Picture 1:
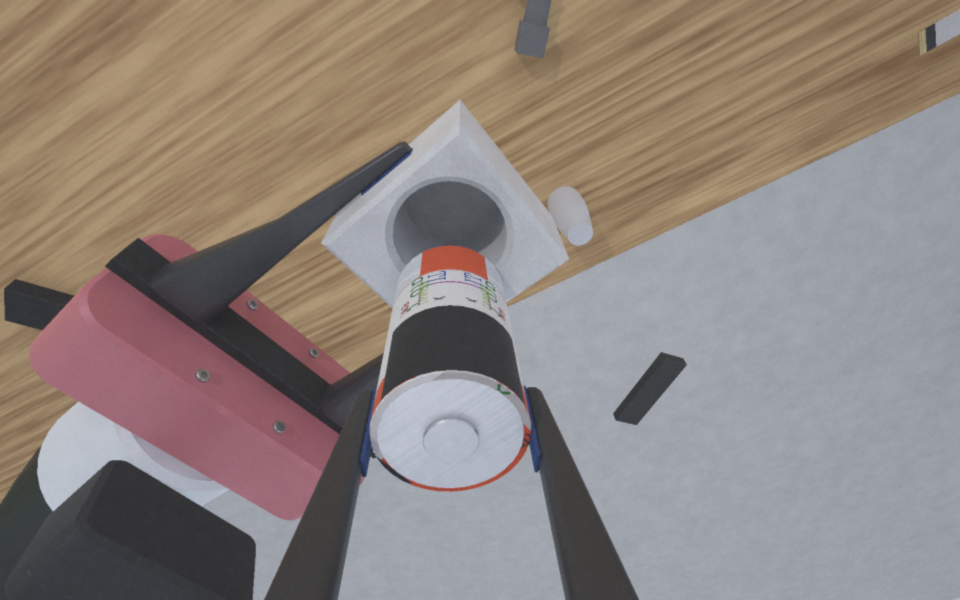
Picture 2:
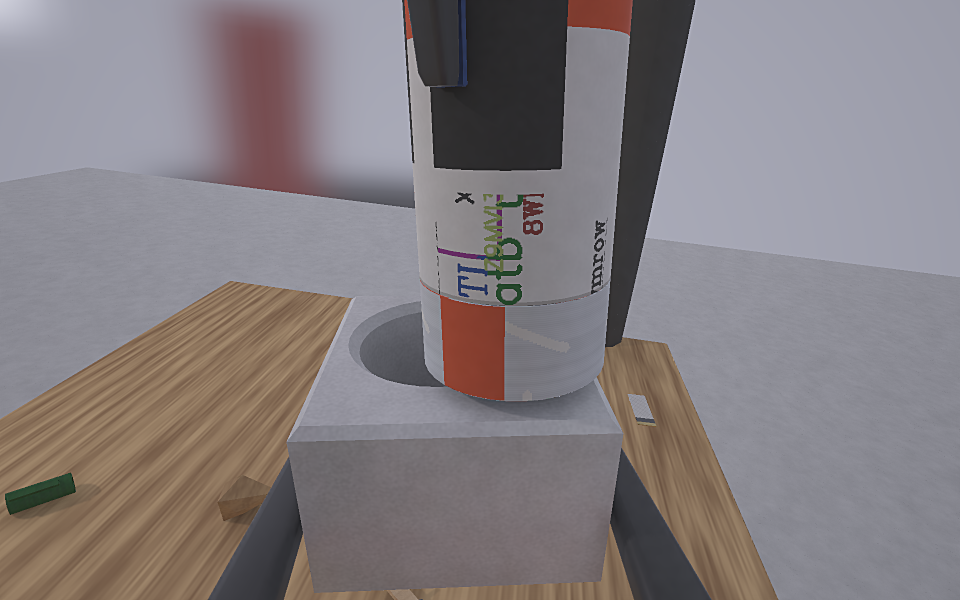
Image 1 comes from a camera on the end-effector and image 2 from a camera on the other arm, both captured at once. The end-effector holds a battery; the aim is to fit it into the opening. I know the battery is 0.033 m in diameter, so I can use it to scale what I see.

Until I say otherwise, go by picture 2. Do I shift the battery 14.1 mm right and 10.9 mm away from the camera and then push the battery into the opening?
No. That move goes the wrong way. Swing the battery's rear end 3 degrees towards the camera, pivoting on its tip. Move the battery 14.1 mm left and 10.9 mm away from the camera. Then push it straight in.
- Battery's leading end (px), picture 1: [450, 294]
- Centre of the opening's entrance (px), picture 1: [449, 239]
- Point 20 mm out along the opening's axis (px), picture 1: [448, 272]
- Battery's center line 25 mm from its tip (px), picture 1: [450, 339]
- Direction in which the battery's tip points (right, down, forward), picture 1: [-0.05, -0.49, 0.87]
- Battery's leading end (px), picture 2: [513, 354]
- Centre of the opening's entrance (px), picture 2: [441, 335]
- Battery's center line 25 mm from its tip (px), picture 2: [514, 222]
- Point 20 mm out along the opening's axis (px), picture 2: [439, 243]
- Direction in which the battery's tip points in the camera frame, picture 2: [0.02, 0.93, 0.36]
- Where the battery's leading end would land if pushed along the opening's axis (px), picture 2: [512, 363]
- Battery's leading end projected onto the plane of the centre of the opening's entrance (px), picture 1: [450, 291]
